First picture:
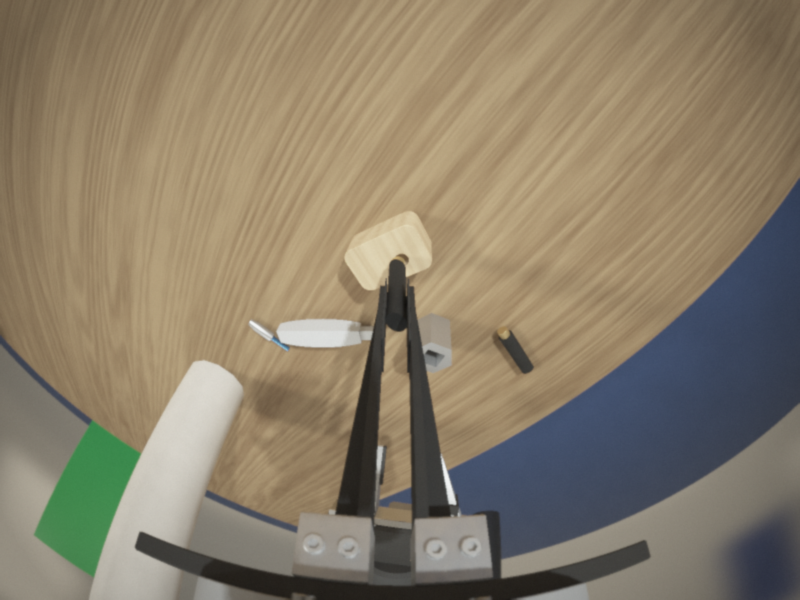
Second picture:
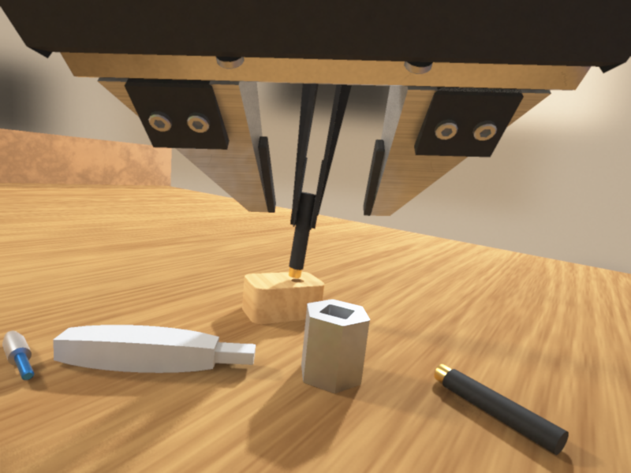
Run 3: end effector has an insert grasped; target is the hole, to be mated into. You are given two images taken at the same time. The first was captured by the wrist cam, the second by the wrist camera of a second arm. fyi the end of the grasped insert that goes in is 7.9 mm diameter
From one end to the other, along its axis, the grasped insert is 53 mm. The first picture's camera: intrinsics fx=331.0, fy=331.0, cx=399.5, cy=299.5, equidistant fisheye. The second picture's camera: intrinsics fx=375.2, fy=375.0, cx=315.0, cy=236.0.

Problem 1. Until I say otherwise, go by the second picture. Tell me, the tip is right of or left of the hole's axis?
Left

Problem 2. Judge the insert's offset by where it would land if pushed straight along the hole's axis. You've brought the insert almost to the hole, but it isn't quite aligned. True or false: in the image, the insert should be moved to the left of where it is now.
False

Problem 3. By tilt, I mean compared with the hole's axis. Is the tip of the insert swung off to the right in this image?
No.
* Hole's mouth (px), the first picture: x=401, y=259
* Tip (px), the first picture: x=397, y=262
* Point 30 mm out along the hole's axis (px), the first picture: x=397, y=289
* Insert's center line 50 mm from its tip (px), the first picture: x=396, y=318
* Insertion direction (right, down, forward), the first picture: [0.08, -0.59, 0.80]
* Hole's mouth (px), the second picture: x=297, y=280
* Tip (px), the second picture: x=294, y=276
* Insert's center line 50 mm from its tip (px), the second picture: x=307, y=197
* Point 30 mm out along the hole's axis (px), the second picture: x=302, y=234
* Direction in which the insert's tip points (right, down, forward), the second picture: [-0.17, 0.97, 0.18]
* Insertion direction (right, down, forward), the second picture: [-0.10, 0.98, 0.18]
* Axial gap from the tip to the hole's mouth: 2.7 mm
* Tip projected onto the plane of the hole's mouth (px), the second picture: x=294, y=280
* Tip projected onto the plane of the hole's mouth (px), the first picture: x=398, y=260
